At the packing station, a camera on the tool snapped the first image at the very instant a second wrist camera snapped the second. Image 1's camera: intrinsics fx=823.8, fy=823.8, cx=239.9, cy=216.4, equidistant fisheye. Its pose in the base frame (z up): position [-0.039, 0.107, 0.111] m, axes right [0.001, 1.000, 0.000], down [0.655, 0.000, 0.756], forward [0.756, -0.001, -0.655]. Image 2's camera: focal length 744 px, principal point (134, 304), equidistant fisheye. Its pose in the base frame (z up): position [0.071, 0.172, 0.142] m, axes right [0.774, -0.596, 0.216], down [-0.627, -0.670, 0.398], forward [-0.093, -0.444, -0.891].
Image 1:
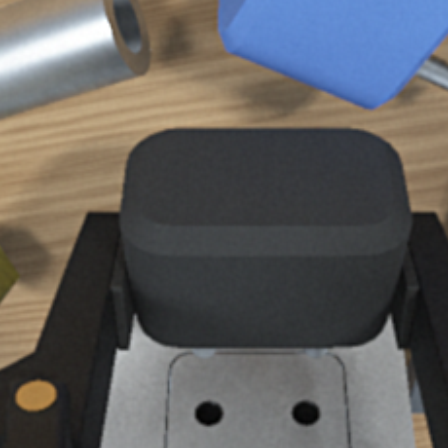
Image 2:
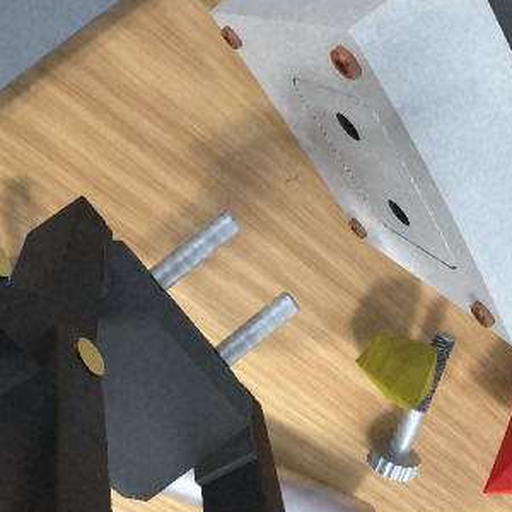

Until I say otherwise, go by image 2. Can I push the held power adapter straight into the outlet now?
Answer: Yes. It's lined up and straight, so push it straight in.
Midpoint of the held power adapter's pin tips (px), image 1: (259, 349)
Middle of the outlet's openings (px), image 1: (257, 413)
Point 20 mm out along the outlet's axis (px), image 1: (259, 361)
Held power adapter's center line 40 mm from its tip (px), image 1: (265, 190)
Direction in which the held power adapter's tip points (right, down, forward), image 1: [0.00, 0.65, 0.76]
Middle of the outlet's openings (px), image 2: (374, 171)
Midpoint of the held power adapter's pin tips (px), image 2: (265, 260)
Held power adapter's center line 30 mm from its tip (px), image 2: (123, 374)
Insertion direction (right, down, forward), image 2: [0.77, -0.63, -0.09]
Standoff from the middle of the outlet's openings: 2.40 cm
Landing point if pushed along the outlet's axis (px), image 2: (374, 171)
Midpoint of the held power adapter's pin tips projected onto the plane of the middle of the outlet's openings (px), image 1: (257, 412)

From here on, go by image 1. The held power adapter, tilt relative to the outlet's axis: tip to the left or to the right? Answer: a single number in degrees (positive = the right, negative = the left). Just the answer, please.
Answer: 0
